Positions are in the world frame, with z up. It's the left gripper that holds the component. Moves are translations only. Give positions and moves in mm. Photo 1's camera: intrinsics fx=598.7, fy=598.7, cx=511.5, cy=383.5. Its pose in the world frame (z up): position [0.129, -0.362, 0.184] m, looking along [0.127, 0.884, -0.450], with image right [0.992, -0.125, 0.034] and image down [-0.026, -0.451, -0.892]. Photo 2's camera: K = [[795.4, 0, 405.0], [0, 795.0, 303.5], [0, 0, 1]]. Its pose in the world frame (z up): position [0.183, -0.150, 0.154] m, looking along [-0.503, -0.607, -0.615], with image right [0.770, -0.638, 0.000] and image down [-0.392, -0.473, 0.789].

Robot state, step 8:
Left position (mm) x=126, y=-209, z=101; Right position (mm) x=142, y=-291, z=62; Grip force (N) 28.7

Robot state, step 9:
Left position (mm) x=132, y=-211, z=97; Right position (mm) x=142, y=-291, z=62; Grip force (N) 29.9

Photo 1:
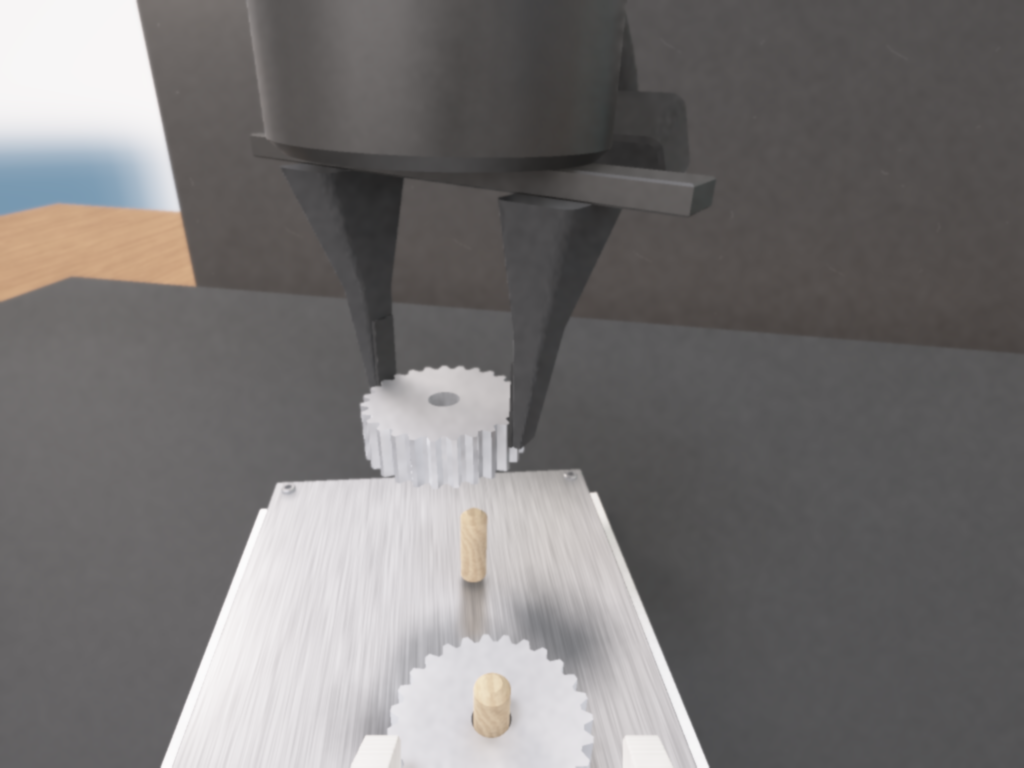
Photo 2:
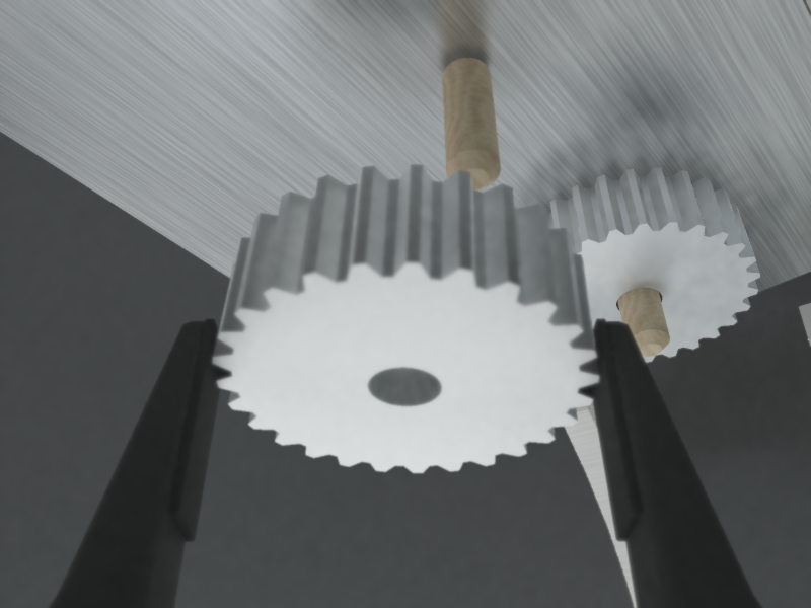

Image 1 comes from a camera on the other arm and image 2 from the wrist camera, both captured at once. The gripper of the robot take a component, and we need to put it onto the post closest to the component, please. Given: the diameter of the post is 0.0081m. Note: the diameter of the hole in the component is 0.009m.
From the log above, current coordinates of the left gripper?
x=132, y=-211, z=97
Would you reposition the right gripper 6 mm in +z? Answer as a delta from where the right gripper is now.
x=0, y=0, z=6
